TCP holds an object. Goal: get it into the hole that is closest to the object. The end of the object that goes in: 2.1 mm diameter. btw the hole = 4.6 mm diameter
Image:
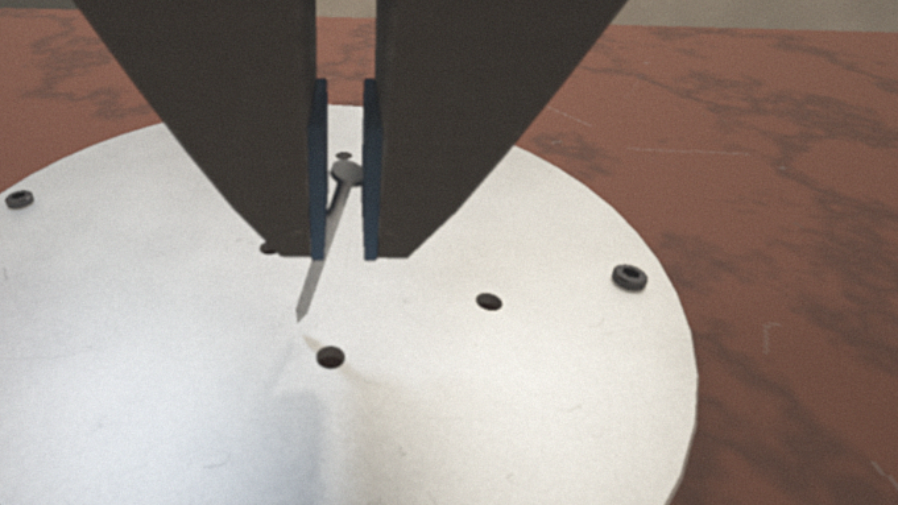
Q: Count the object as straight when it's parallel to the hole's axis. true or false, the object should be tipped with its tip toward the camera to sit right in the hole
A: true

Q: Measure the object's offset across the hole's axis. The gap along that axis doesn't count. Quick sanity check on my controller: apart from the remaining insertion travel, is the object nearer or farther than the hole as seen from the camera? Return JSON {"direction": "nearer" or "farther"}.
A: {"direction": "farther"}

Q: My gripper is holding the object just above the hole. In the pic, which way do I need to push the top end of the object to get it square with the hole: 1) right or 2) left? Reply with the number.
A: 2

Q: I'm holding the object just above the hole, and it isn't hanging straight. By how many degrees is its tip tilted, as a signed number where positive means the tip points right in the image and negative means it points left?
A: -14°

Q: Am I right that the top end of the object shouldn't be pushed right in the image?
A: Yes

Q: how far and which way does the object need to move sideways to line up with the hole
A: 5.0 mm right

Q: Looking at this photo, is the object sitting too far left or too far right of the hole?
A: It's sitting too far left.
